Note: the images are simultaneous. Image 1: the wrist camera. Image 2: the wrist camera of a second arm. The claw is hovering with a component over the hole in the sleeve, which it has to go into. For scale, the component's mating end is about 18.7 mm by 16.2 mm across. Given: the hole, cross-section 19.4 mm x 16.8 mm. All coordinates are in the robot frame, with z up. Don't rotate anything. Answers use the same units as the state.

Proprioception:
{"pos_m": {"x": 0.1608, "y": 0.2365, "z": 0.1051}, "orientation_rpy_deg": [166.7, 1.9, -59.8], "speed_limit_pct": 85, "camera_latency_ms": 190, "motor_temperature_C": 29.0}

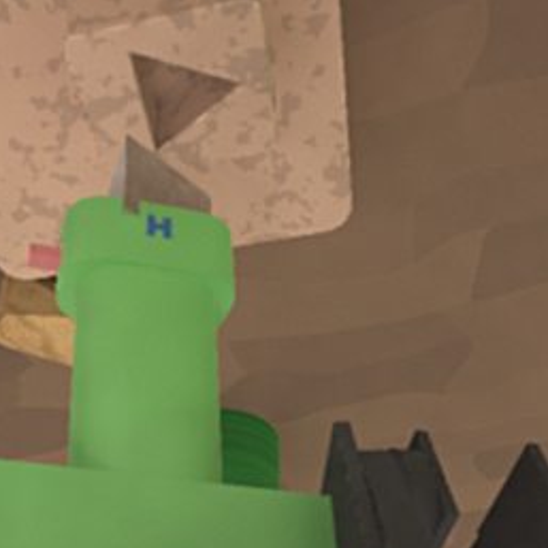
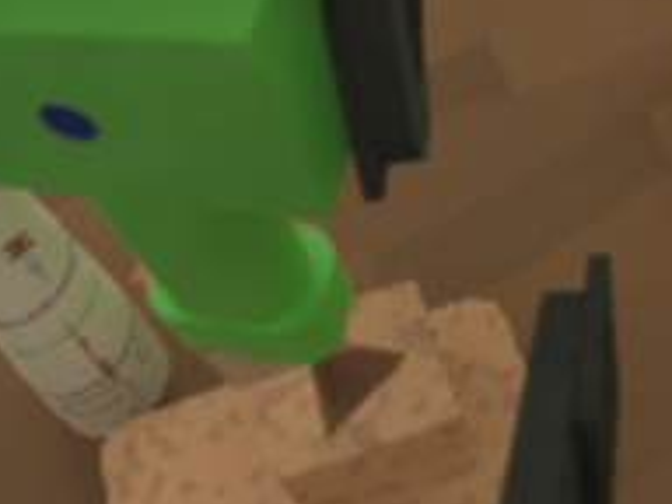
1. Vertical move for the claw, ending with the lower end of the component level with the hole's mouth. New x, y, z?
{"x": 0.1608, "y": 0.2365, "z": 0.0874}
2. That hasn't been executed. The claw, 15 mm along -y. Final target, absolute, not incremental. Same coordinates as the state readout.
{"x": 0.1608, "y": 0.2215, "z": 0.1051}
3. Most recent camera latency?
190 ms
